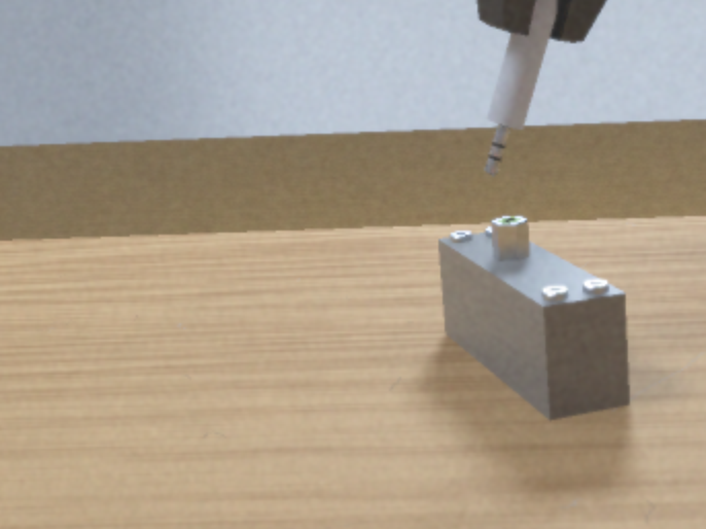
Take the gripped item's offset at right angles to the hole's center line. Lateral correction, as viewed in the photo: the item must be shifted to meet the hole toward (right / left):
Right

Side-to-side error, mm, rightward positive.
-4.3 mm

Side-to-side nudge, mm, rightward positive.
4.3 mm

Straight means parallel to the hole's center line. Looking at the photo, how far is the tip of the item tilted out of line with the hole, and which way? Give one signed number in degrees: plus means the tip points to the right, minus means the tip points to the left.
-19.6°
